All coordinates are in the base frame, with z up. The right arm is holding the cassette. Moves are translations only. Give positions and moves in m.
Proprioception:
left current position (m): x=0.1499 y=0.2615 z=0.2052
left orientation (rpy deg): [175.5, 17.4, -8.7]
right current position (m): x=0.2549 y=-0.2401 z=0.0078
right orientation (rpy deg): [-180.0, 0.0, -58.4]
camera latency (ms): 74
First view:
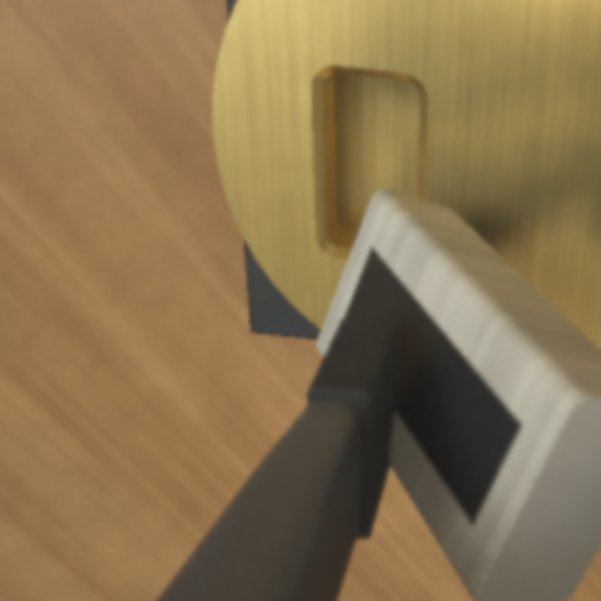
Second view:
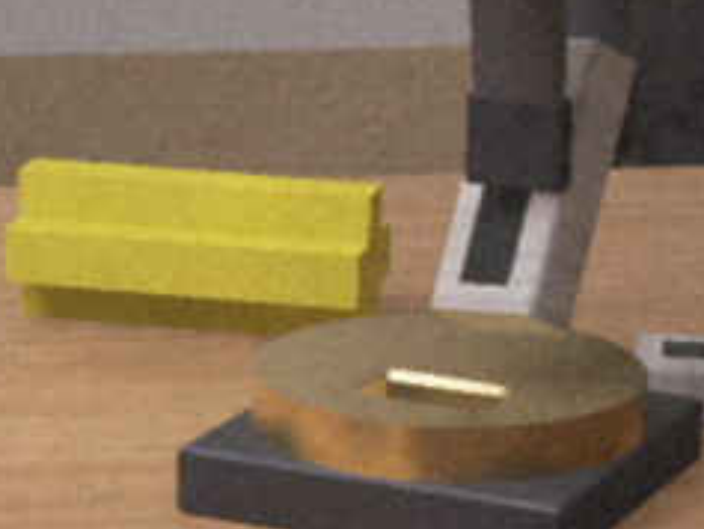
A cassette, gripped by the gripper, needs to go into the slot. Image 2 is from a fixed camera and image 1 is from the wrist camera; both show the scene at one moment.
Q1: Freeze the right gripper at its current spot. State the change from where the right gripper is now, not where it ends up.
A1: x=0.0000 y=0.0000 z=0.0000
